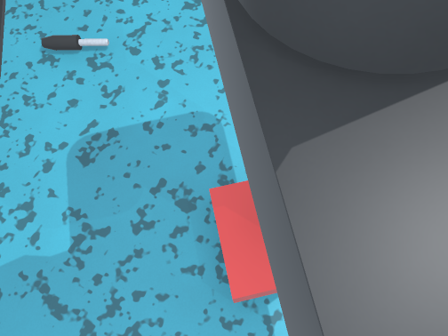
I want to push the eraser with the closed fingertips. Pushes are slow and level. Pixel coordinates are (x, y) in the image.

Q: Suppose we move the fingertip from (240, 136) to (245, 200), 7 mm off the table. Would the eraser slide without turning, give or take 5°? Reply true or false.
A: true
